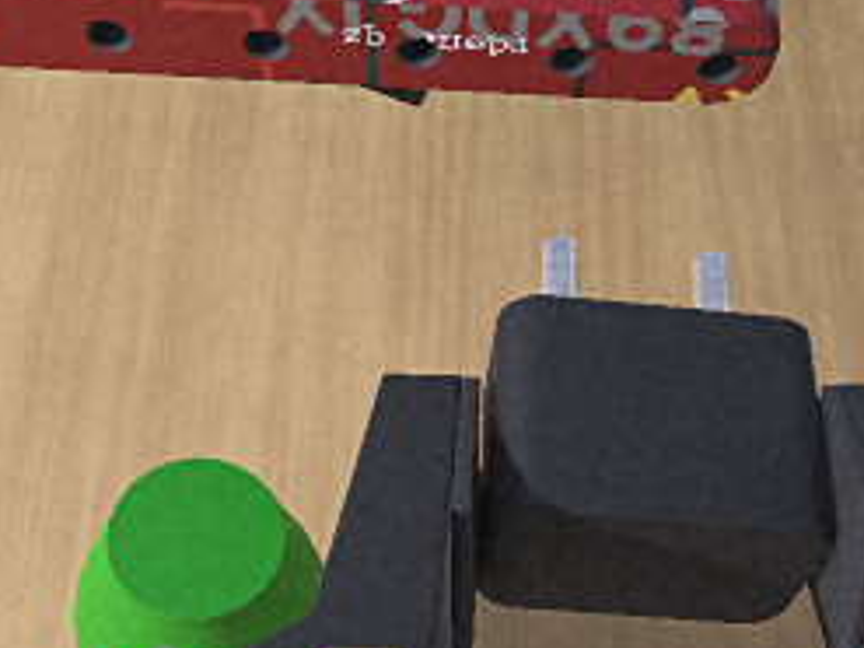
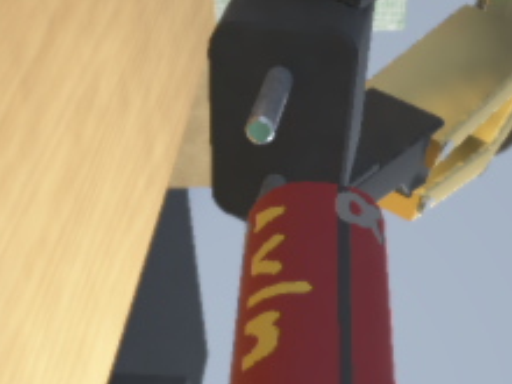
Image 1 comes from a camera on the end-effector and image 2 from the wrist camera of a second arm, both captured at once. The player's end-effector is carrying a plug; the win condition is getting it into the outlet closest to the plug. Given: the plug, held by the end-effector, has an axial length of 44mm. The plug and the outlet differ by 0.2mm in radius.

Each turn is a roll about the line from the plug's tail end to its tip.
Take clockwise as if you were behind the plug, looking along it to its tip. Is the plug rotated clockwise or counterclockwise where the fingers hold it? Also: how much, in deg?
Clockwise, 7 deg
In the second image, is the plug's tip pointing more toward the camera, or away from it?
Toward
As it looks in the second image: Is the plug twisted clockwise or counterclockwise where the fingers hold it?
Counterclockwise
